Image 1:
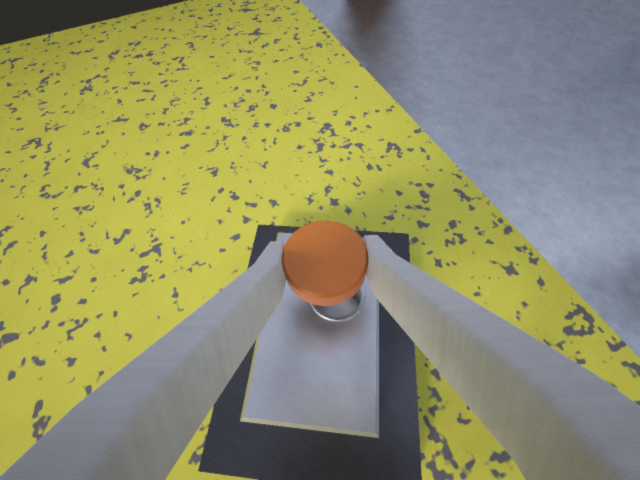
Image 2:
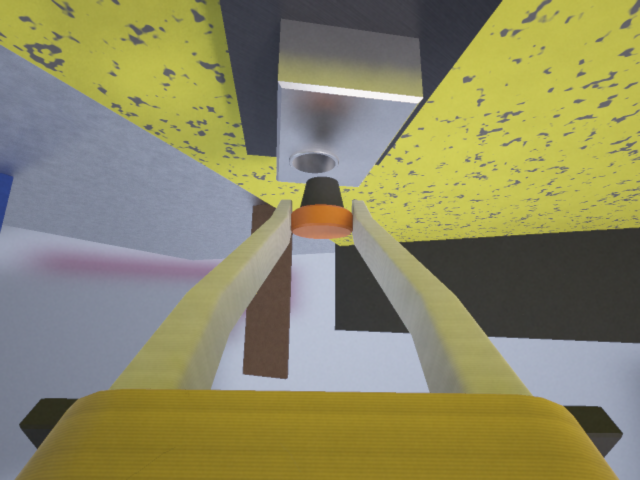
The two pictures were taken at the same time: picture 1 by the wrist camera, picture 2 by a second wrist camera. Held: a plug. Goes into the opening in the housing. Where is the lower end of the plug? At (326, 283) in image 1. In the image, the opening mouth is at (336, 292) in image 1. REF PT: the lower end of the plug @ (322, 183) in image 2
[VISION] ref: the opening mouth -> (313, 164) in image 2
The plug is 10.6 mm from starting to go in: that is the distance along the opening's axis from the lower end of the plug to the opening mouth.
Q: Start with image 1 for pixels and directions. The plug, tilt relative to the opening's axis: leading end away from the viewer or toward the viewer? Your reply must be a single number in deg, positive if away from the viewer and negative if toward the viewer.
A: 0
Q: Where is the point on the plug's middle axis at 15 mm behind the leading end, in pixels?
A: (325, 269)
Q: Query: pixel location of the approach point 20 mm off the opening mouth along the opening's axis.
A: (337, 274)
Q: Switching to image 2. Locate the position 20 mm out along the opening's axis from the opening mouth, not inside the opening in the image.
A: (313, 200)
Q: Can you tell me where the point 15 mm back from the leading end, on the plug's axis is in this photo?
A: (321, 210)
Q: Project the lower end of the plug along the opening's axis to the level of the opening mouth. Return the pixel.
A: (322, 164)
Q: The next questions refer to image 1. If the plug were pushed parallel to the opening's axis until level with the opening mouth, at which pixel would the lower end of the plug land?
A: (327, 292)
